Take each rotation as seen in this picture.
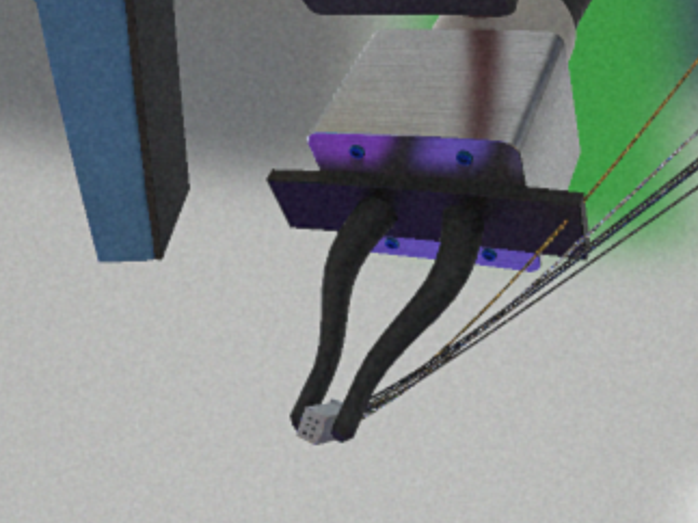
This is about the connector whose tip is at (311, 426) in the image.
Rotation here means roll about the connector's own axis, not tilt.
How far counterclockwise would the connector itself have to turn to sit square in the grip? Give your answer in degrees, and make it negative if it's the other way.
14.3
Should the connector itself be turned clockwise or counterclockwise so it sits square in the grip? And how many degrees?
14.3° counterclockwise
